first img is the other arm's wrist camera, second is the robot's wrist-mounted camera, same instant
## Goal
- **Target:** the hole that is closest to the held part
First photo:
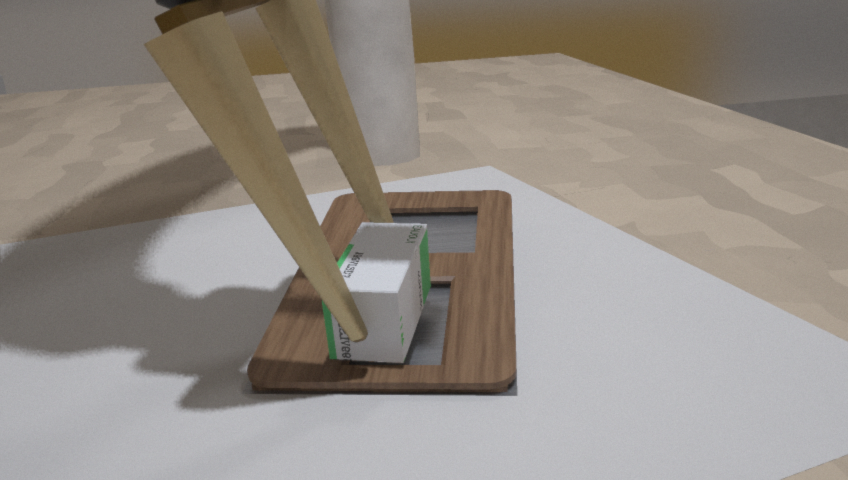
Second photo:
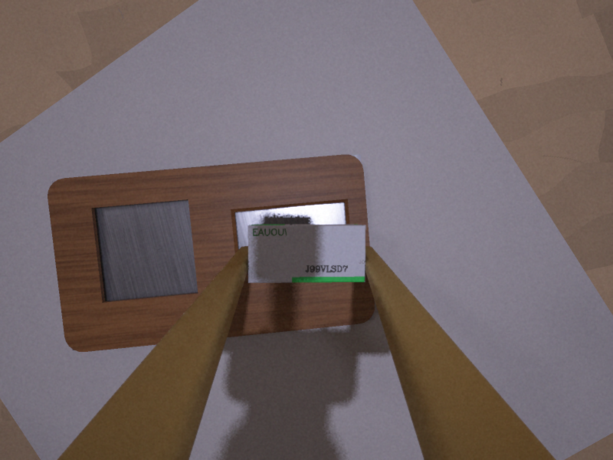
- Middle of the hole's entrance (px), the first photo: (403, 316)
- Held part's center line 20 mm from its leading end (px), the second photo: (306, 251)
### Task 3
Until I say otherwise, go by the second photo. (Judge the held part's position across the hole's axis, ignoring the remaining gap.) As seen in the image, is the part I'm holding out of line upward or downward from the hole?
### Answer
downward
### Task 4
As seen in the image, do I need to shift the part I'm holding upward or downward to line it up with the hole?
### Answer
upward
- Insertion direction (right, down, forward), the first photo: [0.06, 0.90, 0.44]
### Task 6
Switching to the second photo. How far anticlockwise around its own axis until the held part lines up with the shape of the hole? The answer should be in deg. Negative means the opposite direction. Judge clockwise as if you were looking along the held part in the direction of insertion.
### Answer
+5
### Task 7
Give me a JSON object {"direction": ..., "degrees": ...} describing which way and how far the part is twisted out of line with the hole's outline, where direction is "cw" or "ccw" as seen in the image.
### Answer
{"direction": "cw", "degrees": 5}
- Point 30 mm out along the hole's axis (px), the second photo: (292, 240)
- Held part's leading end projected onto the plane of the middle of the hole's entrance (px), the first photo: (384, 325)
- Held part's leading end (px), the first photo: (384, 320)
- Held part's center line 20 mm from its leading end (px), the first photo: (380, 278)
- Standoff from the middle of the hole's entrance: 2 mm
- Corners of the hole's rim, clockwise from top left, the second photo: (234, 212), (344, 202), (350, 262), (240, 272)
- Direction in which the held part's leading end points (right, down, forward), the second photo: [-0.04, -0.04, 1.00]
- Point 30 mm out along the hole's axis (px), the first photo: (398, 253)
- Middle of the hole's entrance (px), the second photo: (292, 237)
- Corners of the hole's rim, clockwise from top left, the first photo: (373, 278), (451, 278), (440, 362), (346, 361)
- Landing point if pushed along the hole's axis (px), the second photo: (305, 248)
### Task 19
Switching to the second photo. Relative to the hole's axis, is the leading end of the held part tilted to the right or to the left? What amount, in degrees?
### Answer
0°
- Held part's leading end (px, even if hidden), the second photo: (305, 248)
